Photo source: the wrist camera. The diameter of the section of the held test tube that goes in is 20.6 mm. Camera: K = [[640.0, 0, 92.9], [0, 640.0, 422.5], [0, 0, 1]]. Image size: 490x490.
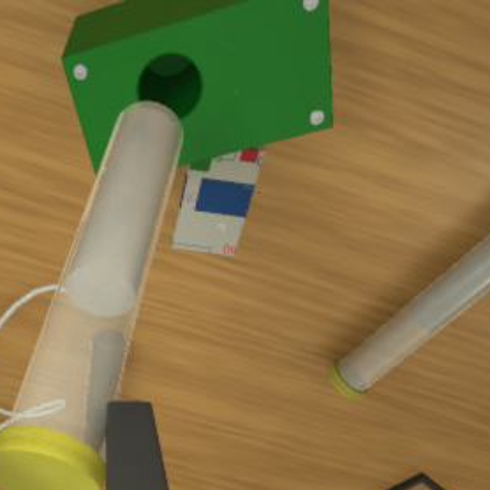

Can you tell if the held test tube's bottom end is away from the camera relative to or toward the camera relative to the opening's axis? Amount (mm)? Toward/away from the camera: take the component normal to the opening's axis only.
Toward, 2 mm
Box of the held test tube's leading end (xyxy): [119, 102, 180, 160]
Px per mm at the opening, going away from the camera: 3.1
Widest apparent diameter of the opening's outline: 69 px
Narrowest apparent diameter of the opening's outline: 63 px
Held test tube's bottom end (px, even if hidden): (149, 132)
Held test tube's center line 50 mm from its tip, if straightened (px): (146, 212)
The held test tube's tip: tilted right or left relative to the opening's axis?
Right
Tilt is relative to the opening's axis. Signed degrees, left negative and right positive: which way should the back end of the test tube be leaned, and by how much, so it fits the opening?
+10°
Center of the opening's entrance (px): (169, 90)
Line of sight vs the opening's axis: 17 deg
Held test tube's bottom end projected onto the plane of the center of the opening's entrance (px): (151, 83)
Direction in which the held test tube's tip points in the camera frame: [0.23, -0.83, 0.51]
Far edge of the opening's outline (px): (169, 122)
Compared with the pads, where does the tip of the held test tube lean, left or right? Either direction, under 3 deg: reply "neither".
Right
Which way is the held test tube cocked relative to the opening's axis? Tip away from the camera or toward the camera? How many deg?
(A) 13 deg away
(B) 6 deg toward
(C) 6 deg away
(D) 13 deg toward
D
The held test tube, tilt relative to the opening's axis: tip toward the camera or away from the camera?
Toward
